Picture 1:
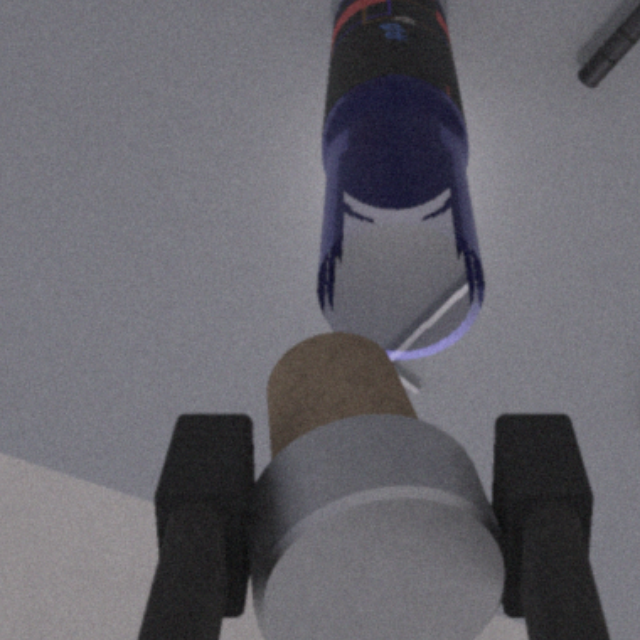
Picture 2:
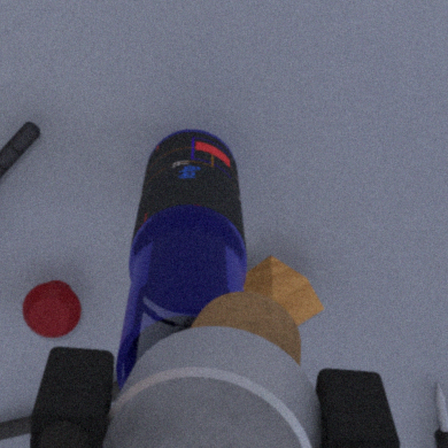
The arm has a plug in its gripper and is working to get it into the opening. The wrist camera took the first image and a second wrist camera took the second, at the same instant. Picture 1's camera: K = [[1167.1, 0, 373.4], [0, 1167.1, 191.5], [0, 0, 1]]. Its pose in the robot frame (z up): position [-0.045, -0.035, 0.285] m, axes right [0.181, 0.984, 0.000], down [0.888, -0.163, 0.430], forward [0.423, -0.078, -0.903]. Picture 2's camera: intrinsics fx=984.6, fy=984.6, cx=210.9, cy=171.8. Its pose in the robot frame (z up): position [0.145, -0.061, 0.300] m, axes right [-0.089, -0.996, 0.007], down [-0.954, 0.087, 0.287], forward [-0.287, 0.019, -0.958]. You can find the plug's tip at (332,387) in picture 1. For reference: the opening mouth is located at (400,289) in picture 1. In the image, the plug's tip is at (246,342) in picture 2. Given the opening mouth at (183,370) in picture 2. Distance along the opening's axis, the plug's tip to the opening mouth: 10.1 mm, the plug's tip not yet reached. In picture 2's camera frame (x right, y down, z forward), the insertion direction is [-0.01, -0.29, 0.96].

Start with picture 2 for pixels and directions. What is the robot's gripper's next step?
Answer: Tilt the plug's rear end 10° right, pivoting on its tip. Shift the plug 12.4 mm left and 10.9 mm farther from the camera. Then guide it straight in.
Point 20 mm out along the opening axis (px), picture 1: (403,357)
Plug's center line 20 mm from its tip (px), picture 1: (352,467)
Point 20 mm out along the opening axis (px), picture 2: (181,422)
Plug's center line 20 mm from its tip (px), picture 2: (229,392)
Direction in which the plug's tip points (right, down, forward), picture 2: [0.17, -0.26, 0.95]
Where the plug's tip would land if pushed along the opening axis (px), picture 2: (244,319)
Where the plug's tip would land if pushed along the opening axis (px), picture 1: (334,352)
